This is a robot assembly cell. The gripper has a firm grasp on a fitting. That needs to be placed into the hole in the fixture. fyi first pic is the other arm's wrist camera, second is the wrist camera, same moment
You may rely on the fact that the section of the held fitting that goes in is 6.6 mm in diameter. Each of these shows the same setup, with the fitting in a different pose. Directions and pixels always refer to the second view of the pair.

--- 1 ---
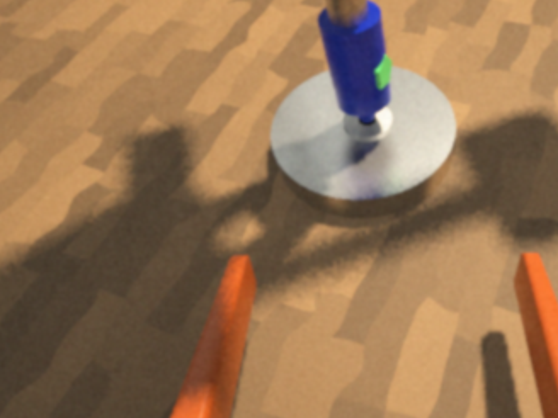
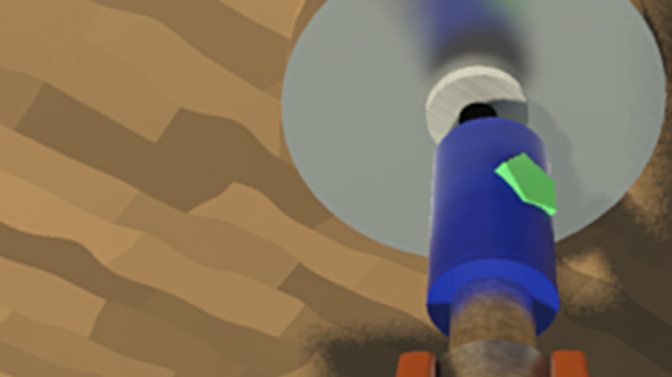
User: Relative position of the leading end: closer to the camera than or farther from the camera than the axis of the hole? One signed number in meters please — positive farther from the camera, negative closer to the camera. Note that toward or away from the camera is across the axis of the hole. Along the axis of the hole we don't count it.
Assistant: 0.001
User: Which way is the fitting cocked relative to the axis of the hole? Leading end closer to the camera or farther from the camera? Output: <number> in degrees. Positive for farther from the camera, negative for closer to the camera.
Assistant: -2
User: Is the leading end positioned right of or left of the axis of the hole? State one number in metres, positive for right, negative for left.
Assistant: 0.002
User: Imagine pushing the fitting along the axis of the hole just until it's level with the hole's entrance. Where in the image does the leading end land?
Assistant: [489, 119]

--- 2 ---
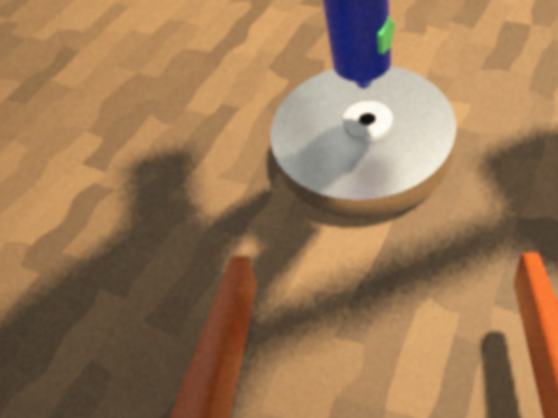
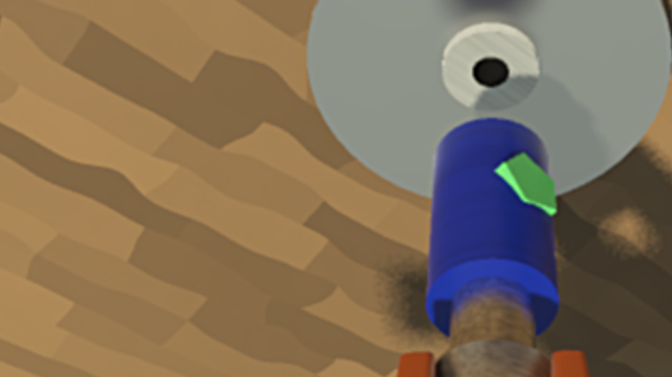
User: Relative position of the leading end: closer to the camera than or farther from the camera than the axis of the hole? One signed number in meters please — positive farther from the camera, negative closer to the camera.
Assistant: 0.000
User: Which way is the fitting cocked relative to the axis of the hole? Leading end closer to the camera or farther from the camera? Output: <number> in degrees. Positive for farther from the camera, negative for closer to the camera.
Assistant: 0
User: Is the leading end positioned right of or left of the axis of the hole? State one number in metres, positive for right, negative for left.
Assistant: 0.000
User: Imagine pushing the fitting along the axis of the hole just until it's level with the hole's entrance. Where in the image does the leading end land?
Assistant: [490, 72]
